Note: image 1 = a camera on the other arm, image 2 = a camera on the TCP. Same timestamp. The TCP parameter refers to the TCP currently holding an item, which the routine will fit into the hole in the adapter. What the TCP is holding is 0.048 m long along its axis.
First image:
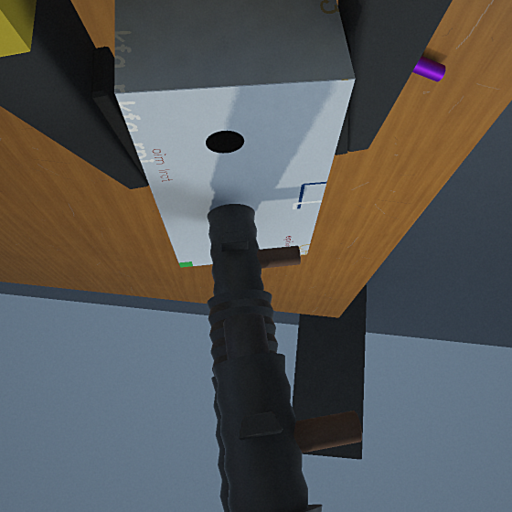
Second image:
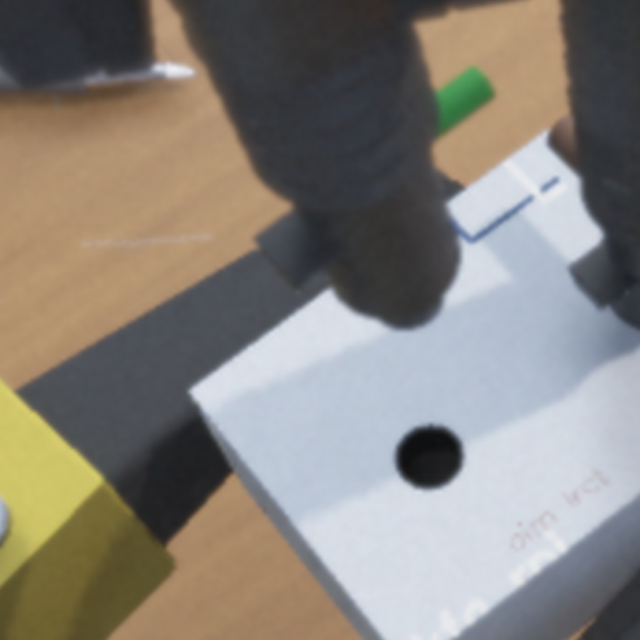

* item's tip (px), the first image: [243, 319]
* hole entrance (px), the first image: [225, 142]
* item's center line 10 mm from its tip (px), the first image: [256, 410]
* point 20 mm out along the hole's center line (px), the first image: [240, 290]
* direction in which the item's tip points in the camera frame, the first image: [-0.17, -0.90, 0.41]
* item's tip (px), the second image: [408, 297]
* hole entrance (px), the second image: [429, 456]
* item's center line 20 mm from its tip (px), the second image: [340, 121]
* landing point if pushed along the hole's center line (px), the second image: [449, 441]
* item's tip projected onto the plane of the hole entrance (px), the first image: [226, 150]
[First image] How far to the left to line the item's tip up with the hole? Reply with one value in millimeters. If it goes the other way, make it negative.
0
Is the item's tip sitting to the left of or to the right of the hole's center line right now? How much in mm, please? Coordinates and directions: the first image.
0 mm
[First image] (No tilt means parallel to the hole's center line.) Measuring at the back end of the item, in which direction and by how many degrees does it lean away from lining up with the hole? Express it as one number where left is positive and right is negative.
-2°
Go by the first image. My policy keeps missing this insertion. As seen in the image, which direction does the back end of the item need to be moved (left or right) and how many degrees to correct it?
Left, 2 degrees
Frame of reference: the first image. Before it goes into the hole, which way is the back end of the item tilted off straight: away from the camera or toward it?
The back end is tilted 2° toward the camera.
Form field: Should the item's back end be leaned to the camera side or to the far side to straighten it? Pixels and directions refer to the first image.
The back end should be leaned 2° to the far side.
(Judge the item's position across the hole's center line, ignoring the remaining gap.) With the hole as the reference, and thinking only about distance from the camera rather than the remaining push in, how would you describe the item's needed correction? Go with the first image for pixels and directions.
Closer to the camera
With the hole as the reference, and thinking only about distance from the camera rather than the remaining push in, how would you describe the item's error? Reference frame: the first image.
Further from the camera than the target
